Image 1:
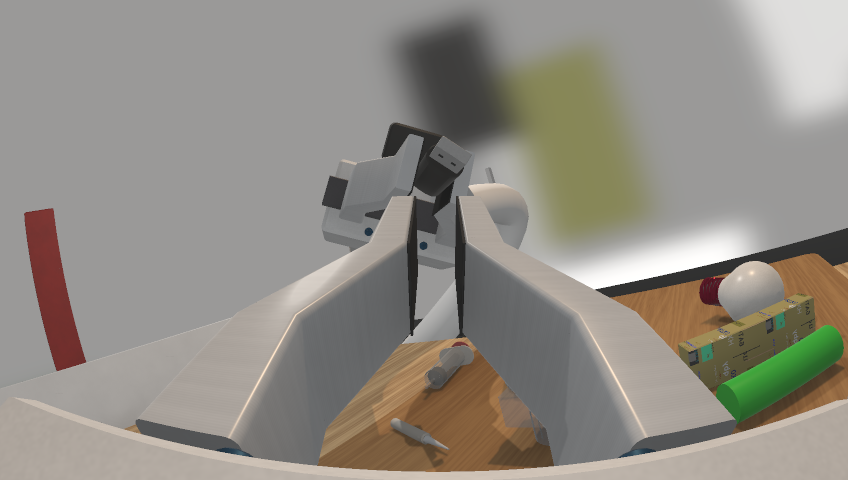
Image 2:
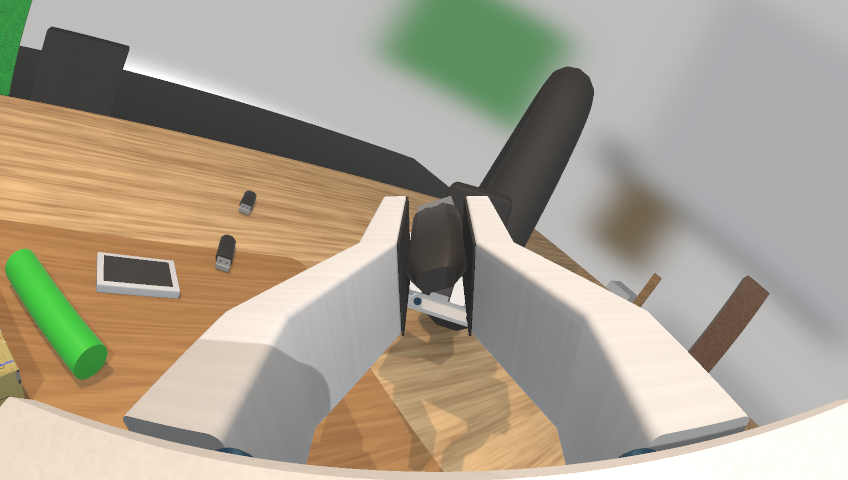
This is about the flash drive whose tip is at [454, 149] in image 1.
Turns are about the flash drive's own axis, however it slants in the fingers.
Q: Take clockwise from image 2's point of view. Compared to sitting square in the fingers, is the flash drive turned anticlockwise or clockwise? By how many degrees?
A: 18.0 deg anticlockwise
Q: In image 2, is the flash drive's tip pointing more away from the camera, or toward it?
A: Away
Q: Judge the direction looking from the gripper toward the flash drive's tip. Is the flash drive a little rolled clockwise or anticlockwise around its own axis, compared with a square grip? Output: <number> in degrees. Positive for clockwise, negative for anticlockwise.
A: -18.0
